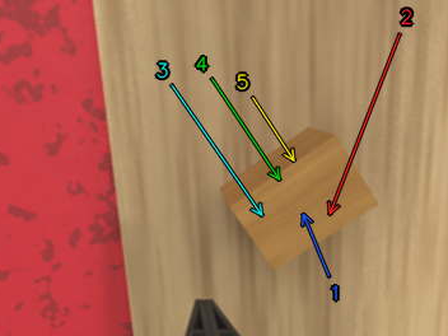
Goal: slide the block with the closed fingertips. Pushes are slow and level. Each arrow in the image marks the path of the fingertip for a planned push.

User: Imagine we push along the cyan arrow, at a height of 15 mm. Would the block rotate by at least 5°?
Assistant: Yes
